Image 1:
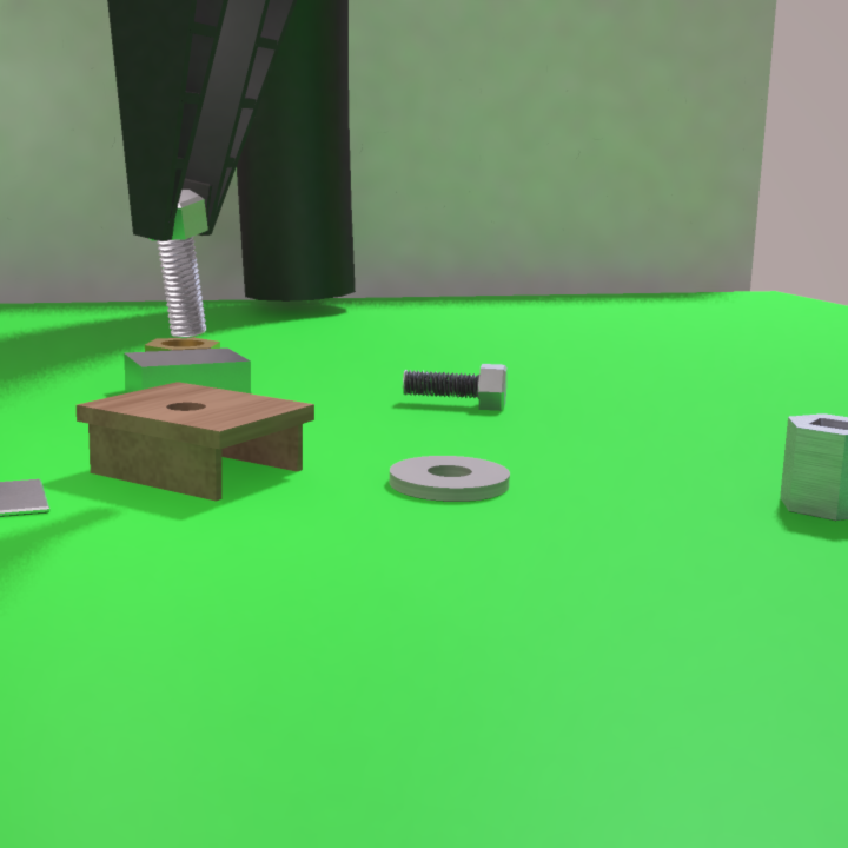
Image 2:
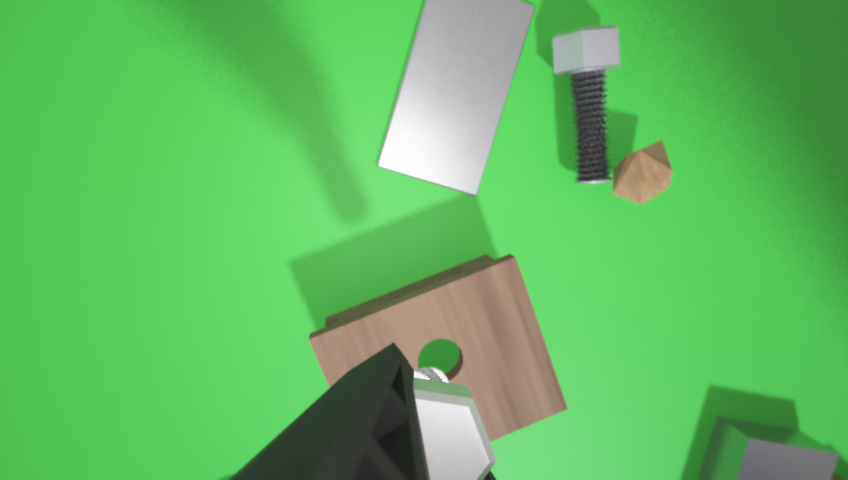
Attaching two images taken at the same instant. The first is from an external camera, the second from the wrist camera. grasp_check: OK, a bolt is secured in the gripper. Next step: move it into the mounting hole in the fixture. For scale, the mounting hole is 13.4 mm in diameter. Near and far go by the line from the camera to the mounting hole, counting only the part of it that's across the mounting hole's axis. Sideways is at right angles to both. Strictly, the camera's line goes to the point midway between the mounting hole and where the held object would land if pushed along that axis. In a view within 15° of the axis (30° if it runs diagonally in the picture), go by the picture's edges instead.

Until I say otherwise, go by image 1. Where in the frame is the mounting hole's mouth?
(186, 406)

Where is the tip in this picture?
(188, 332)

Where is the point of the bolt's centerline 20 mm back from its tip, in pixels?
(180, 274)

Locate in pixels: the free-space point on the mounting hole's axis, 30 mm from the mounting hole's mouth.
(184, 319)

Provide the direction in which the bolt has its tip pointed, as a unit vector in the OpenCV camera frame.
[0.05, 0.90, 0.43]

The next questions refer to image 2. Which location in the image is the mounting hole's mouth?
(440, 360)

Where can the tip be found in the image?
(426, 391)

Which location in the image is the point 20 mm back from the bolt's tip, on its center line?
(428, 412)

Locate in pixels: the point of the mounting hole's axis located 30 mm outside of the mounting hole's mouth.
(461, 405)

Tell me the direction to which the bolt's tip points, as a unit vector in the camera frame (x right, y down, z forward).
[-0.02, 0.05, 1.00]

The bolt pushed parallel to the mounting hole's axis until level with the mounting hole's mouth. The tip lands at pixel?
(413, 353)

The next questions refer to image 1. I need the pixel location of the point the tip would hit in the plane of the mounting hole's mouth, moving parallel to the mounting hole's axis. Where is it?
(190, 411)

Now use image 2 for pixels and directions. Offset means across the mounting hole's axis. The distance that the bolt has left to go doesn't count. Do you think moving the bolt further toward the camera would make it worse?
Yes

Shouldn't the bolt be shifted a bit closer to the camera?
No

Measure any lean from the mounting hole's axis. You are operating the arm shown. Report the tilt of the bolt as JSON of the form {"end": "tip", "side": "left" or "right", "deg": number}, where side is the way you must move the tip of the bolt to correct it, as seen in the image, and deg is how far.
{"end": "tip", "side": "left", "deg": 2}

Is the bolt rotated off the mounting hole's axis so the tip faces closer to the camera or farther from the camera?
Farther

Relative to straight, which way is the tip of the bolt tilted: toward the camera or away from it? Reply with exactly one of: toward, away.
away
